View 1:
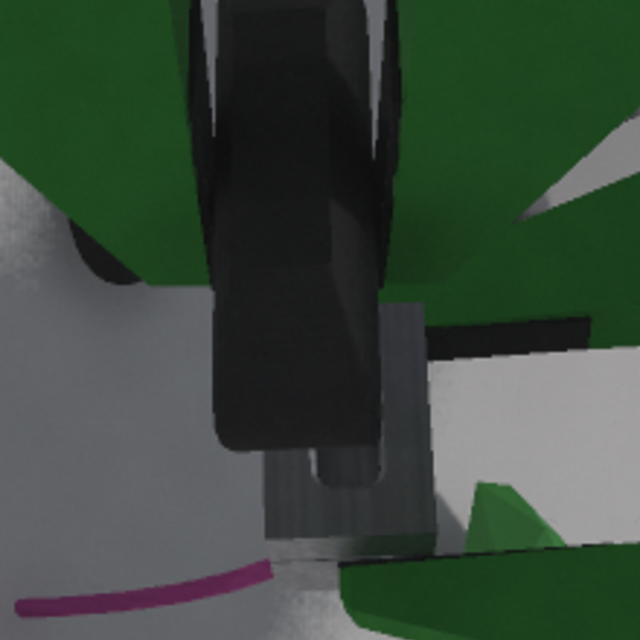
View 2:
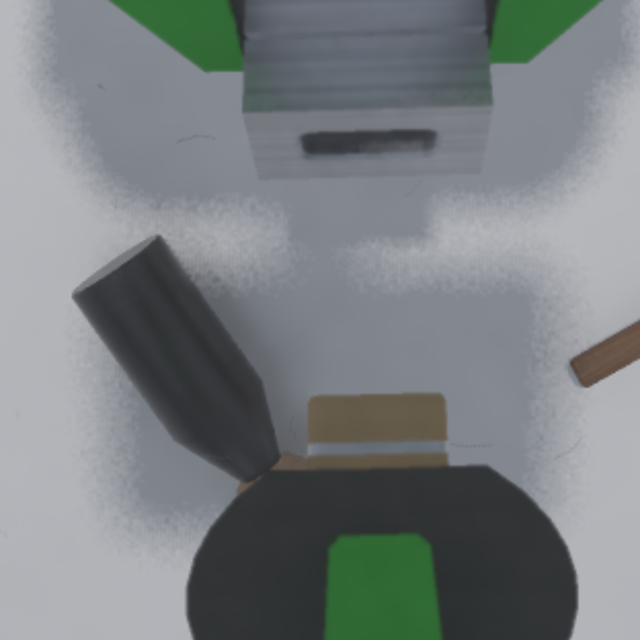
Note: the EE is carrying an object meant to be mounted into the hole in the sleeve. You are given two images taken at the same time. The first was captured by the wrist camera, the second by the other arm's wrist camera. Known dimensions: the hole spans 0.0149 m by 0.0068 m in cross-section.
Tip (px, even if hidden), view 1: (316, 317)
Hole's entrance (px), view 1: (346, 418)
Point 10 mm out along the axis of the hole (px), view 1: (344, 385)
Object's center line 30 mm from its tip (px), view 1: (285, 160)
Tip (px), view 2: (376, 398)
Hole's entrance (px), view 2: (368, 145)
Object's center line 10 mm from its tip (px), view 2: (378, 494)
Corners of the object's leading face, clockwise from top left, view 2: (310, 395), (443, 392), (439, 401), (312, 404)
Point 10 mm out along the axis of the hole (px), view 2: (371, 230)
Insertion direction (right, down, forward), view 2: [-0.02, -0.89, 0.46]
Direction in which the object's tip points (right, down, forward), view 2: [-0.02, -0.91, 0.42]
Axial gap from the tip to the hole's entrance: 28 mm
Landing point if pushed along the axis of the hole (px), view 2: (369, 153)
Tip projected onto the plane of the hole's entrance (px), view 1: (325, 419)

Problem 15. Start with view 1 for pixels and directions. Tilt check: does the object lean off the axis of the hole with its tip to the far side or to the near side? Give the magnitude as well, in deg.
Near side, 0.1 deg

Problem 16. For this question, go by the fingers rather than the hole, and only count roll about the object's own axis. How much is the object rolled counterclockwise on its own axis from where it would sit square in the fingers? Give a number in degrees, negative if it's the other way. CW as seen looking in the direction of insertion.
0.0
